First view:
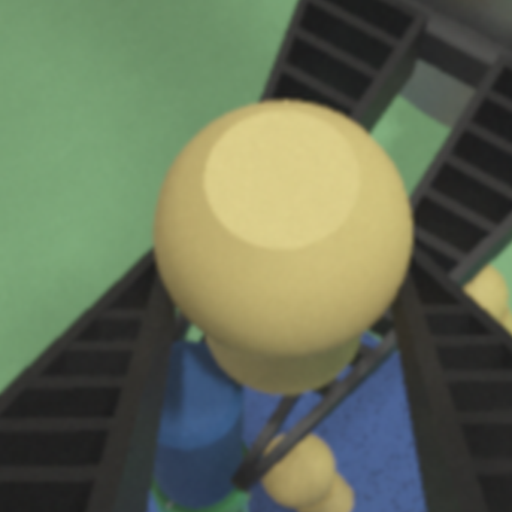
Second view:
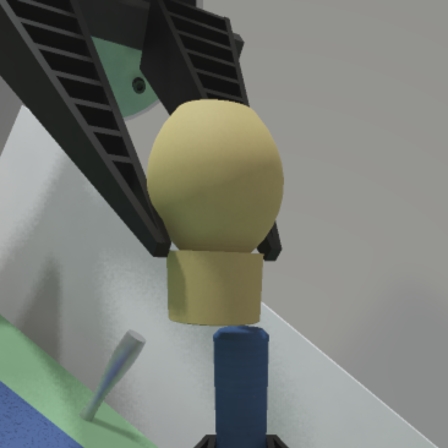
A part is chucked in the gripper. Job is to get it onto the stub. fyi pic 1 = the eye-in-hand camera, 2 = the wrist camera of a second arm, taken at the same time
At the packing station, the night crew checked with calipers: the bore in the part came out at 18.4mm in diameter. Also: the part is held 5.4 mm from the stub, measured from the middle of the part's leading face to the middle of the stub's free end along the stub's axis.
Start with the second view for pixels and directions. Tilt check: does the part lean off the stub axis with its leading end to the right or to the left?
left
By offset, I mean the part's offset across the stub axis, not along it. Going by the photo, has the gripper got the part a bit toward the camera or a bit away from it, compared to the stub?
A bit toward the camera, 15.6 mm.
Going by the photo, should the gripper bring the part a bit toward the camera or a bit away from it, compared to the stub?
A bit away from the camera, 15.6 mm.
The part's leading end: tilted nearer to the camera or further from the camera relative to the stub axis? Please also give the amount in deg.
nearer, 1 deg
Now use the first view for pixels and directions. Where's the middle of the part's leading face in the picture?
(284, 317)
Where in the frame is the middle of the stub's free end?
(187, 390)
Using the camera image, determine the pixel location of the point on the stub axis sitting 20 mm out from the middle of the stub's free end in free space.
(180, 346)
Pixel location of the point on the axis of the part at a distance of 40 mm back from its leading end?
(282, 196)
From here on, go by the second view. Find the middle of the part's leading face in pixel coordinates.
(214, 319)
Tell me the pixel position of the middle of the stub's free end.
(241, 329)
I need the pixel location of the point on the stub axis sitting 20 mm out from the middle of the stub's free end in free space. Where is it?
(241, 257)
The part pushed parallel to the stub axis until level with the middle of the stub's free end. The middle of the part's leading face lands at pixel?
(215, 340)
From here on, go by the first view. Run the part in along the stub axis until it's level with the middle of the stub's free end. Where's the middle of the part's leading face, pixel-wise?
(282, 330)
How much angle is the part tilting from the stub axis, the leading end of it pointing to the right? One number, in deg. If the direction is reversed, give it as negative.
3
